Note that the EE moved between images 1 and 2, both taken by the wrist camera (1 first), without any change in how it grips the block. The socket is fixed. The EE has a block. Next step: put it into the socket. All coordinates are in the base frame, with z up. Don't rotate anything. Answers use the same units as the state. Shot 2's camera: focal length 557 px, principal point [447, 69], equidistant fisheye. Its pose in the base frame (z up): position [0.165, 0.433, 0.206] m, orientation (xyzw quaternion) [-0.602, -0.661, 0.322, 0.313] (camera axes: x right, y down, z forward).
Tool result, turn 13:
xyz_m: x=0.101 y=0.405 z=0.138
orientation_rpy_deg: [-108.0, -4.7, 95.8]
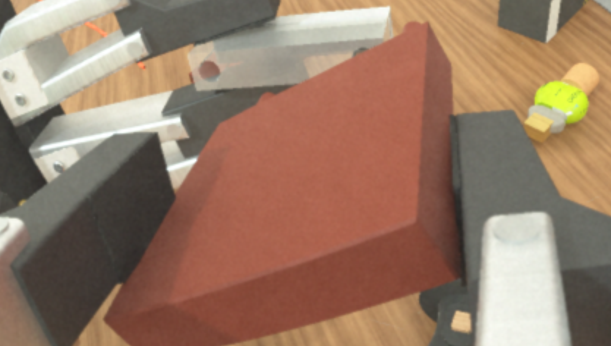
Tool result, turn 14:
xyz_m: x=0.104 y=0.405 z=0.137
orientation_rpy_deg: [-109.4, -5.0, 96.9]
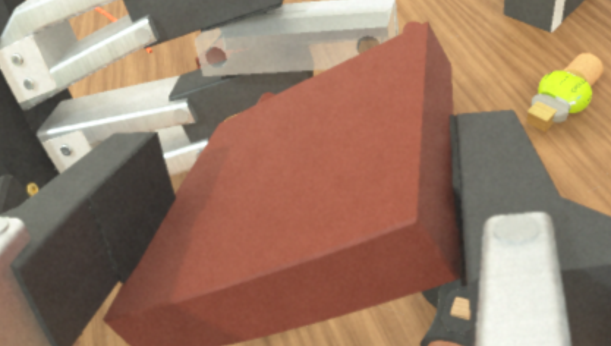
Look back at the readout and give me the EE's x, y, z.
x=0.104 y=0.405 z=0.137
